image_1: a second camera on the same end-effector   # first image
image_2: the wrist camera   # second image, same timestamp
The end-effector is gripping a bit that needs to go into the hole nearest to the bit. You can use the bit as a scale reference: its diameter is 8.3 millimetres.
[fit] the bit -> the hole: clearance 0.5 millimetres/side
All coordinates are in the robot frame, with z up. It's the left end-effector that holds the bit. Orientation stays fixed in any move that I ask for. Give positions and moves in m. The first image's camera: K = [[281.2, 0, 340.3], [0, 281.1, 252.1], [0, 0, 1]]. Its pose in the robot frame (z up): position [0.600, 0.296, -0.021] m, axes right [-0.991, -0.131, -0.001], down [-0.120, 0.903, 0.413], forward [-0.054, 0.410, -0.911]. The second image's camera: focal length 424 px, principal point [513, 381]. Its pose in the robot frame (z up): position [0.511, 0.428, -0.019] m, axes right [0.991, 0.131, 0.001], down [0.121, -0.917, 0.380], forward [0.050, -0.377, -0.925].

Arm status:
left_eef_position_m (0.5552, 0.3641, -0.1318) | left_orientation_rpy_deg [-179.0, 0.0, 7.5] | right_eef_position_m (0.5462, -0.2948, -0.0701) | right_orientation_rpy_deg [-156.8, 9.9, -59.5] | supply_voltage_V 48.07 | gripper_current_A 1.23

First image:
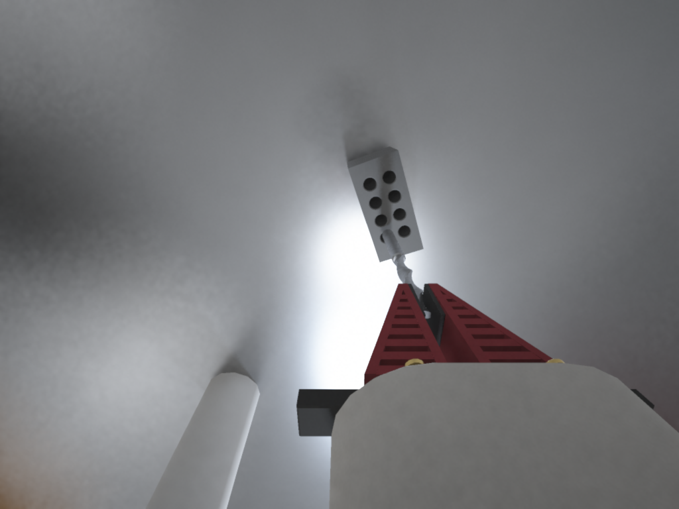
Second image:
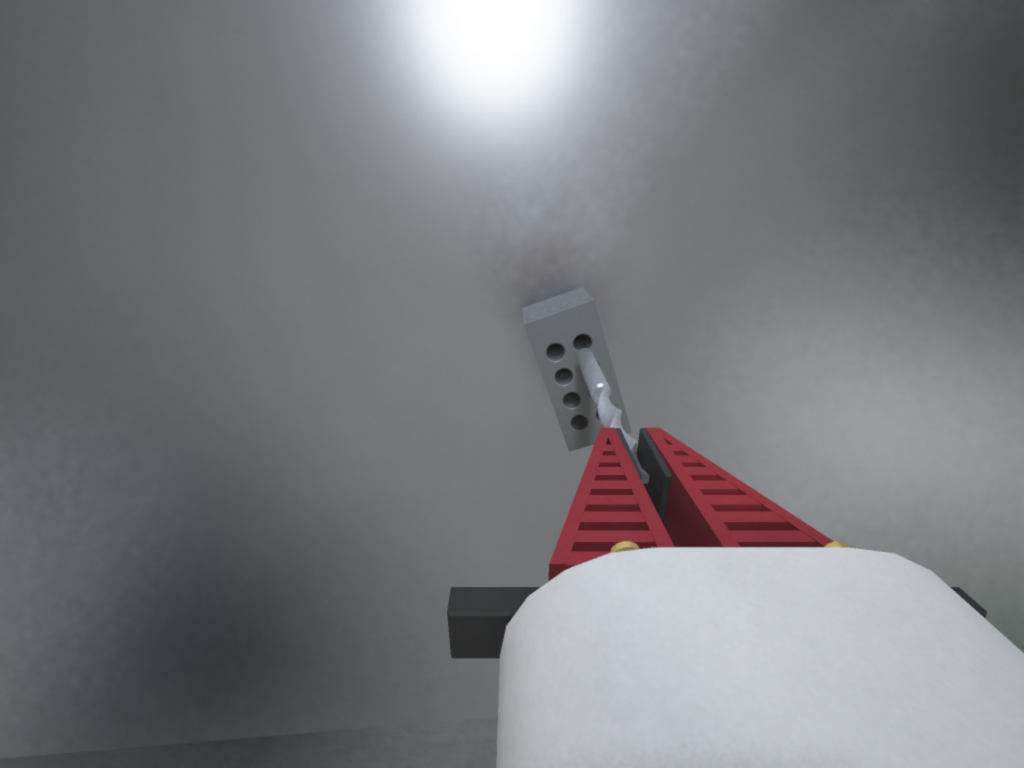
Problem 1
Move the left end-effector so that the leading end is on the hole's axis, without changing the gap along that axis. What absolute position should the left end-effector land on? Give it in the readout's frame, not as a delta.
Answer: (0.5544, 0.3686, -0.1318)
